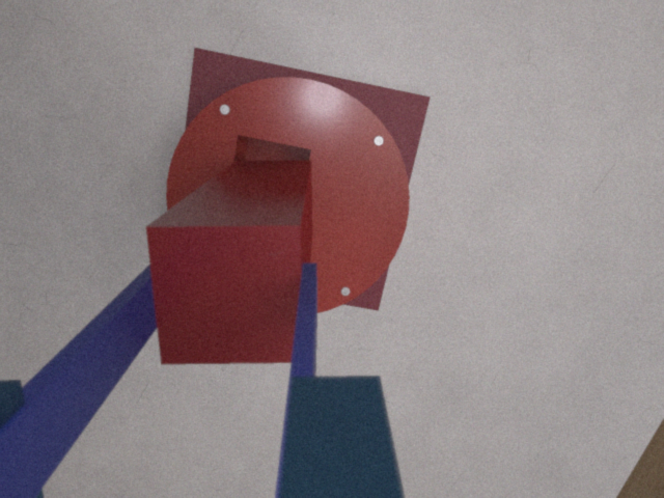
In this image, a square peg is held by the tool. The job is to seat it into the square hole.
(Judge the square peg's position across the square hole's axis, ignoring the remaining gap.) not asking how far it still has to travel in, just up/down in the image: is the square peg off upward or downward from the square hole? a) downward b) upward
a
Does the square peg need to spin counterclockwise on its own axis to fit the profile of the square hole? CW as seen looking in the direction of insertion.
no
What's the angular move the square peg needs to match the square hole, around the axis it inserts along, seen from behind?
11 degrees clockwise
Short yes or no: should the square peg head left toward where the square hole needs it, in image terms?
Yes
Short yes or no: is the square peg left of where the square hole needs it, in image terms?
No
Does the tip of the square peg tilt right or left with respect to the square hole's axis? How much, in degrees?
0 degrees
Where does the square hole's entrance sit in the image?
[268, 178]
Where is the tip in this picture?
[275, 197]
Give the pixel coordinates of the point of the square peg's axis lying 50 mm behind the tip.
[265, 218]
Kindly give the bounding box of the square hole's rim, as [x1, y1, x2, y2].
[227, 134, 311, 220]
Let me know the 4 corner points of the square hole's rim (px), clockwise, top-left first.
[237, 134], [311, 149], [298, 220], [227, 206]
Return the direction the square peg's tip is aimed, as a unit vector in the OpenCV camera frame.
[-0.02, -0.29, 0.96]
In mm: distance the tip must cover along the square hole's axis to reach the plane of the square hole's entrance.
Hard to tell from nearly end-on: roughly 7 to 39 mm. A side view would help.
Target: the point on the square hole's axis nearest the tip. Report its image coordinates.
[263, 185]
